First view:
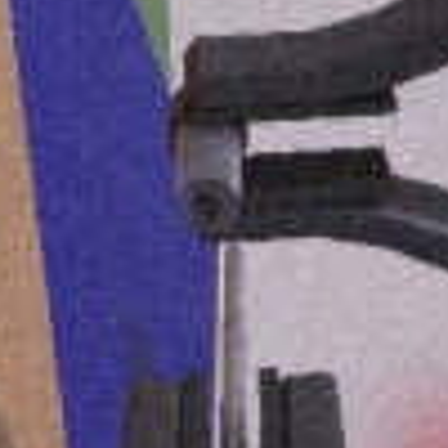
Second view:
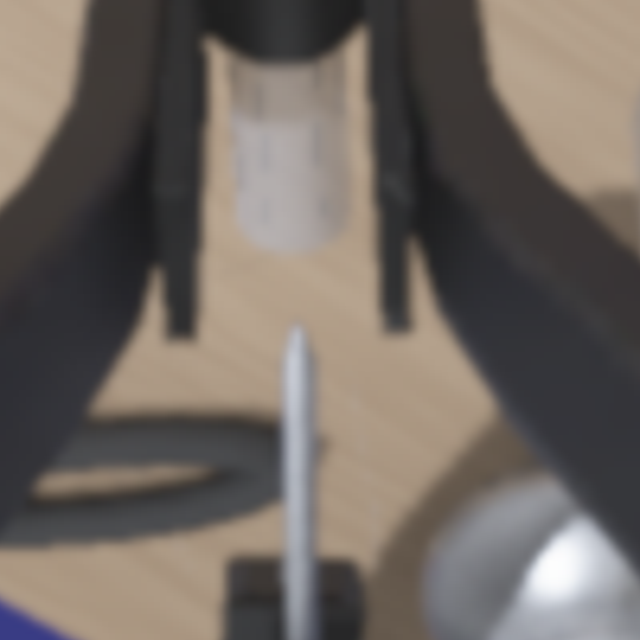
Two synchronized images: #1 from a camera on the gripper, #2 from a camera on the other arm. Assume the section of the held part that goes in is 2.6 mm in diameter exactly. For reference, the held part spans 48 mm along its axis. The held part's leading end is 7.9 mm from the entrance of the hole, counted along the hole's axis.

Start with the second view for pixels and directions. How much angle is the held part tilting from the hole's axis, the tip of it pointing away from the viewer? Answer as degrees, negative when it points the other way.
0
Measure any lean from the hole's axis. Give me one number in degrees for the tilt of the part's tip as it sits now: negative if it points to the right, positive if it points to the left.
-2°
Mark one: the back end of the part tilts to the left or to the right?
left
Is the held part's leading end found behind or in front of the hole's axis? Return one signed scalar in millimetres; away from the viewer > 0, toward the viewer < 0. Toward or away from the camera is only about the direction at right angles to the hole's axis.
-3.4
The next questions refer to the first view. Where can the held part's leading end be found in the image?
[233, 238]
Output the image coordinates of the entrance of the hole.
[207, 206]
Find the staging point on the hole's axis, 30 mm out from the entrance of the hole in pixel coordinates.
[205, 342]
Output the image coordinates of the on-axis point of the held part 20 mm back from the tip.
[234, 326]
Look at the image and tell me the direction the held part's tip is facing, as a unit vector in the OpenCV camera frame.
[-0.01, -0.52, 0.85]
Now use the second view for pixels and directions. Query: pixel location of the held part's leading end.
[298, 322]
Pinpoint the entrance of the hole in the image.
[294, 214]
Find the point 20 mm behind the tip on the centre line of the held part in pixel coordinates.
[300, 501]
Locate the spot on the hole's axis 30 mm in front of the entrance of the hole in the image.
[307, 486]
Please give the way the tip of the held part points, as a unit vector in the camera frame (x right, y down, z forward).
[0.00, -0.87, -0.50]
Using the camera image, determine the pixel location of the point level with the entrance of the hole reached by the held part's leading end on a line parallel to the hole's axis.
[294, 244]
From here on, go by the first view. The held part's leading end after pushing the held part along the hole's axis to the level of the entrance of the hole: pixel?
[233, 205]
